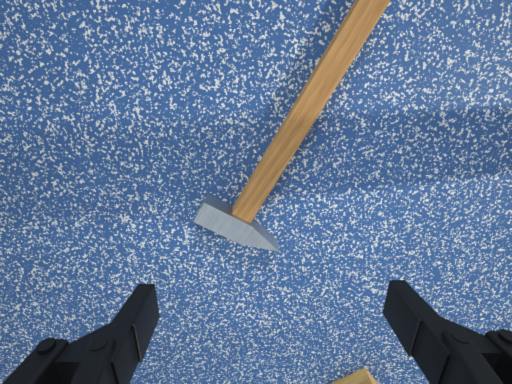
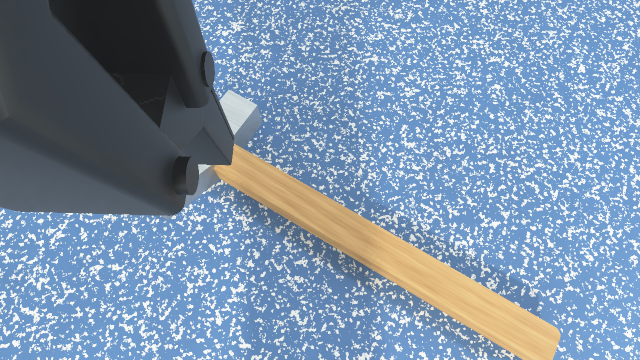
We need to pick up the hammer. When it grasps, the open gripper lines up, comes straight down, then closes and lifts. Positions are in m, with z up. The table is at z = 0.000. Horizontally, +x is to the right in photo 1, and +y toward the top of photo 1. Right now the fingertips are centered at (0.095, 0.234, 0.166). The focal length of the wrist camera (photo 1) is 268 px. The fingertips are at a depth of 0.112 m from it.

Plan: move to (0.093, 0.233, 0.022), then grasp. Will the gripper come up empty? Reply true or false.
true

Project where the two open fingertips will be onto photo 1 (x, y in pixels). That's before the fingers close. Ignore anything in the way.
(205, 186) and (309, 186)
